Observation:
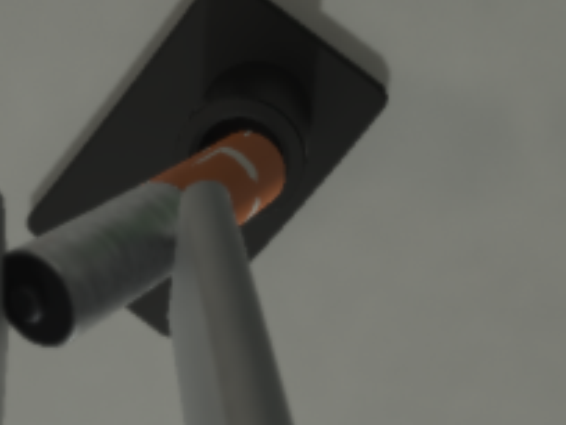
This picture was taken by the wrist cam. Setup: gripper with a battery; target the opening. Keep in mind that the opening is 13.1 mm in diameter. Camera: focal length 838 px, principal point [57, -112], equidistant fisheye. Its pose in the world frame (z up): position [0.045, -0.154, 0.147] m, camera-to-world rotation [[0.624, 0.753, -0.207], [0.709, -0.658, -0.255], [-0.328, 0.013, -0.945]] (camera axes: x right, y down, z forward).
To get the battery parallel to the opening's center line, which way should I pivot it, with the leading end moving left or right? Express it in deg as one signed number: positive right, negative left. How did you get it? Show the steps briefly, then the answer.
Leading end at [250, 168]
30 mm back along its center line: [120, 250]
If it were straight, that would be at [216, 265]
The difference has a component of 95.7 px left
At about 9.68 px/mm, that's 95.7 / 9.68 = 9.9 mm
Its back end leans asin(9.9 / 30) = 19° that way, so its leading end points right
=> -19
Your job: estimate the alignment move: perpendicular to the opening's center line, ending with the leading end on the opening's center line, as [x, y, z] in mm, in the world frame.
[0.4, -4.3, 0.0]
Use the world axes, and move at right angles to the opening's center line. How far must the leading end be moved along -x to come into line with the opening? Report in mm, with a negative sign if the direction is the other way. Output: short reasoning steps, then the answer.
Move right ≈ -1.9 mm, along [0.84, 0.54, 0.00]
Move to the far side ≈ 3.9 mm, along [0.54, -0.84, 0.00]
x: -1.9 × 0.84 + 3.9 × 0.54 = 0.5 mm
=> -0.5
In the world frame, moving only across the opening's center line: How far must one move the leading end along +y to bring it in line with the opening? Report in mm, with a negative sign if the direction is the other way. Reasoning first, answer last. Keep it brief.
Move right ≈ -1.9 mm, along [0.84, 0.54, 0.00]
Move to the far side ≈ 3.9 mm, along [0.54, -0.84, 0.00]
y: -1.9 × 0.54 + 3.9 × -0.84 = -4.3 mm
=> -4.3
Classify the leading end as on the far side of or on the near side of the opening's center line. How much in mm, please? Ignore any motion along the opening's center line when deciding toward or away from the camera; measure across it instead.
Near side, 3.9 mm
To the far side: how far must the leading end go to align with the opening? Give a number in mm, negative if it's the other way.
+3.9
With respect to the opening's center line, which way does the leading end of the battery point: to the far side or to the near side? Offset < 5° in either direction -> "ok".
Near side
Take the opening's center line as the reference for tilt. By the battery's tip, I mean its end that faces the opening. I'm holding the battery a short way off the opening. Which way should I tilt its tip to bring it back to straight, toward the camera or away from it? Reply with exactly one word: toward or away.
away
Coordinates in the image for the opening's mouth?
[238, 160]
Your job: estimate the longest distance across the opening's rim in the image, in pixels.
87 px
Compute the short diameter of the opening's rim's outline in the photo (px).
82 px
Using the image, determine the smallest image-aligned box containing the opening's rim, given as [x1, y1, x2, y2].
[195, 119, 282, 201]
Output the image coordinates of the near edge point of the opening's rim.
[252, 121]
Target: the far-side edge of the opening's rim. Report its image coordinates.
[224, 198]
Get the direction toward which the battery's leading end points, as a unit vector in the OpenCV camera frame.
[0.63, -0.02, 0.77]
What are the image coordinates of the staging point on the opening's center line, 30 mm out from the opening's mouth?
[205, 243]
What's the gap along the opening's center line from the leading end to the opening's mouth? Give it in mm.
11.9 mm
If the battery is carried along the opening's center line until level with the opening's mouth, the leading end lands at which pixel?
[259, 141]
